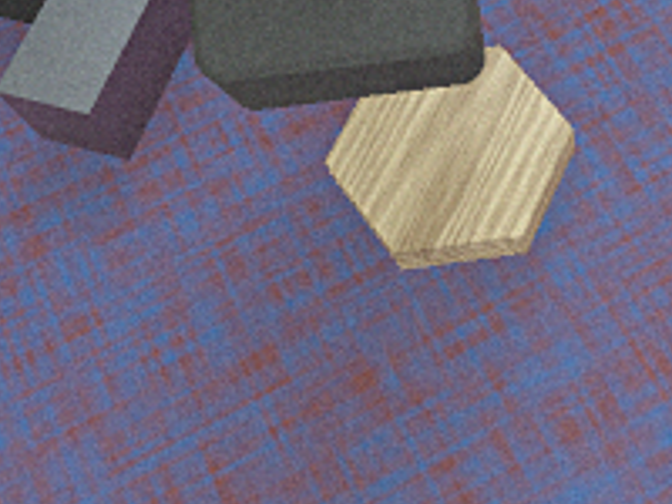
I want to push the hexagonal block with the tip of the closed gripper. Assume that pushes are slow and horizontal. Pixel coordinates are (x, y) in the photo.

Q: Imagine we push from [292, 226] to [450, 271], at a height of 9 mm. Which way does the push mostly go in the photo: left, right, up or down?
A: right

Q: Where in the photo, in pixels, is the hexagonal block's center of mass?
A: [452, 155]

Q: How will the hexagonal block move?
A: It slides, and turns counterclockwise by about 20° (seen from above).
